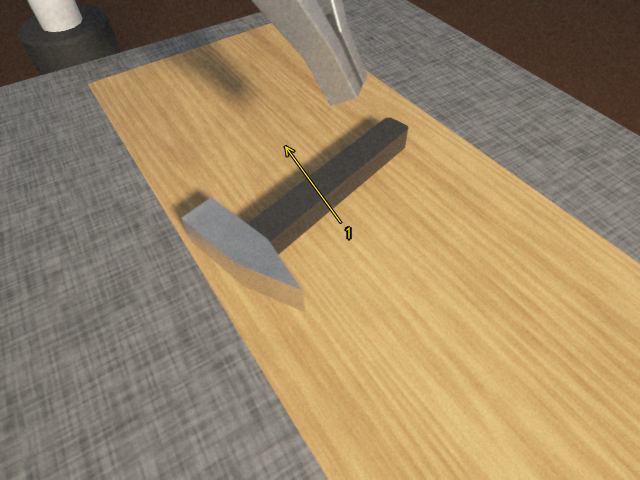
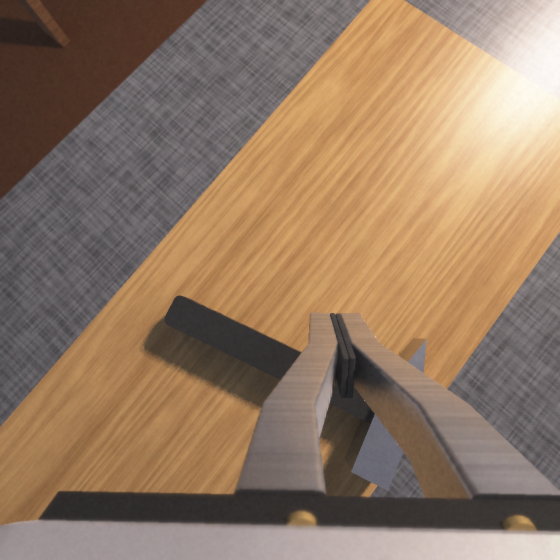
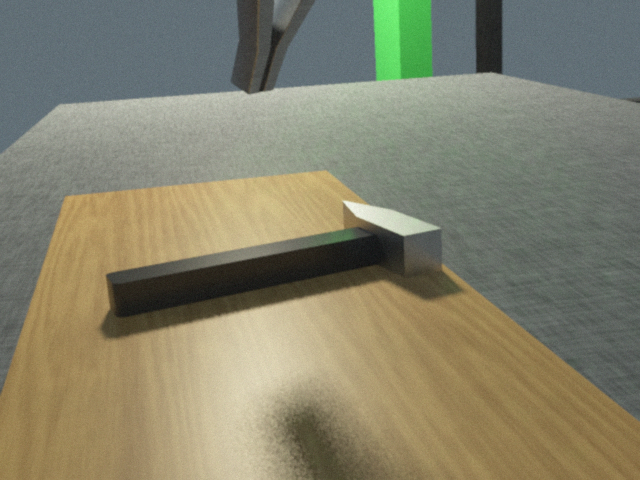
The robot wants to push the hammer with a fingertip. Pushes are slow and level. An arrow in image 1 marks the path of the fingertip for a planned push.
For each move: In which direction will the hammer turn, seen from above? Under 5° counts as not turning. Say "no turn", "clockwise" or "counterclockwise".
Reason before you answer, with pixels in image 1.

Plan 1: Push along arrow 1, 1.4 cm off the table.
Center of mass: [249, 242]
Path: [340, 222] to [285, 147]
Looking along the push, its line passes 5.8 cm right of the center of mass.
Pushing on the right turns it counterclockwise.
Answer: counterclockwise
